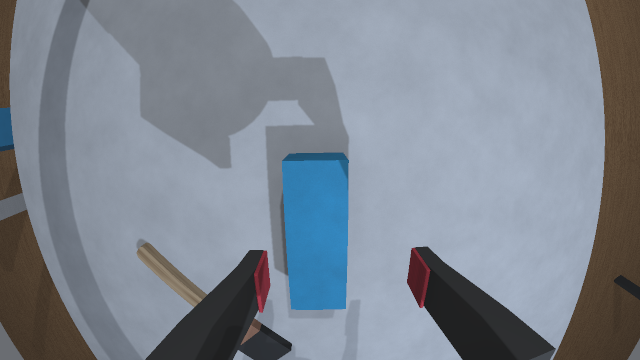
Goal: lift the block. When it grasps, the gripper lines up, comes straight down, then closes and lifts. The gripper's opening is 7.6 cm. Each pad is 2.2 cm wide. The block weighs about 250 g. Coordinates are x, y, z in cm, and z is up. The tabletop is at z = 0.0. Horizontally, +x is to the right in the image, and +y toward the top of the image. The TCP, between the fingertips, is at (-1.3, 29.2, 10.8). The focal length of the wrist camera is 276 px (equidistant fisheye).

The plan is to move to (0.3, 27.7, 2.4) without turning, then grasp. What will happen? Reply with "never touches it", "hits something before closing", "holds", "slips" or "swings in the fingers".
hits something before closing

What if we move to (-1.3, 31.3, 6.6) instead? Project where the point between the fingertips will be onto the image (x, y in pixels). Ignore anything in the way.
(336, 208)

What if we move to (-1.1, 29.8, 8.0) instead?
(340, 237)

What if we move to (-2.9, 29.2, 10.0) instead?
(309, 261)

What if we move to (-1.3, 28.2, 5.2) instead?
(334, 241)
